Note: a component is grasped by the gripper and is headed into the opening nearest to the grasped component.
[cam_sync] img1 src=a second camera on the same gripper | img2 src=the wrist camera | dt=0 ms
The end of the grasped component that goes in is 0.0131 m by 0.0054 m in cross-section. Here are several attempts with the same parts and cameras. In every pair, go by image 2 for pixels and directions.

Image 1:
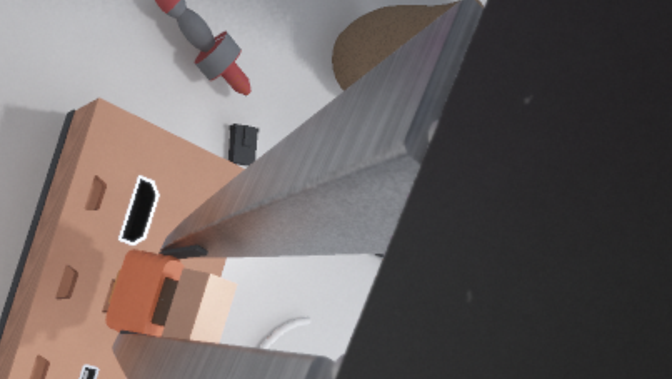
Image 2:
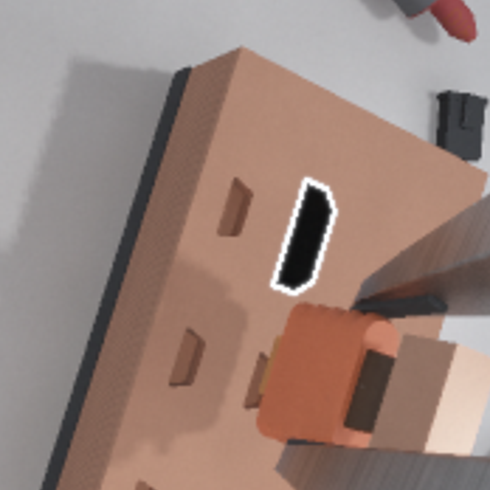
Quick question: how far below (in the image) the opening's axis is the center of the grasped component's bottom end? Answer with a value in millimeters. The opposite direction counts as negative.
-4.3
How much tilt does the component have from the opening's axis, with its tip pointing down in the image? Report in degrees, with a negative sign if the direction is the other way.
-1
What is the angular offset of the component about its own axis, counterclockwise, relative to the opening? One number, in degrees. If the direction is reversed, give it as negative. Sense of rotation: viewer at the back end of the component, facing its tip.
0
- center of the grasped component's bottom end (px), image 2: (276, 366)
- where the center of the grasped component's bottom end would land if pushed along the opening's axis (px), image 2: (253, 361)
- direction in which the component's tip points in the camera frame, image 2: [-0.57, -0.15, 0.81]

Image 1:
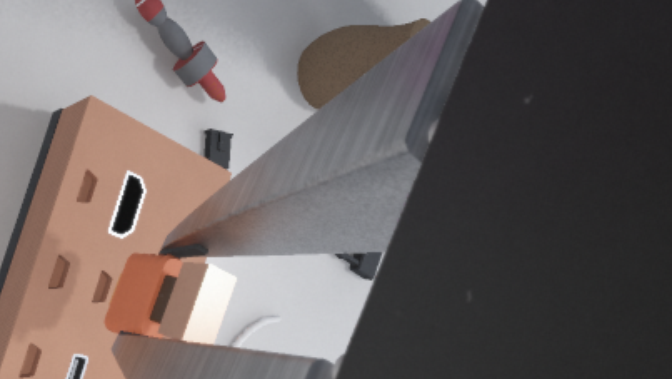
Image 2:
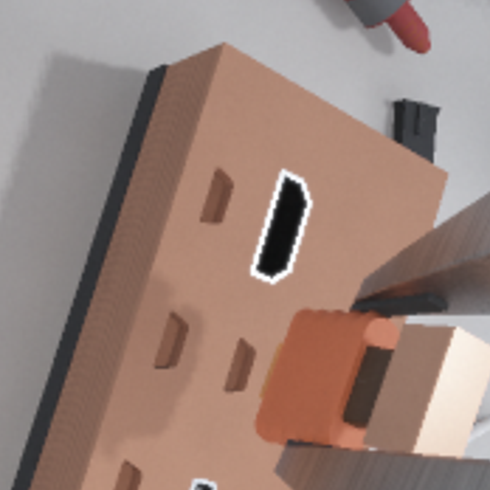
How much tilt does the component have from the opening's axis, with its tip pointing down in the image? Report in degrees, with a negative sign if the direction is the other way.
0
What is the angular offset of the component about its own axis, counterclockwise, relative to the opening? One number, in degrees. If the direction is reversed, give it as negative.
-4
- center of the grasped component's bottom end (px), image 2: (277, 373)
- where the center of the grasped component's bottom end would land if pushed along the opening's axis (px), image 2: (232, 366)
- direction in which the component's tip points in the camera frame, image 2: [-0.55, -0.08, 0.83]
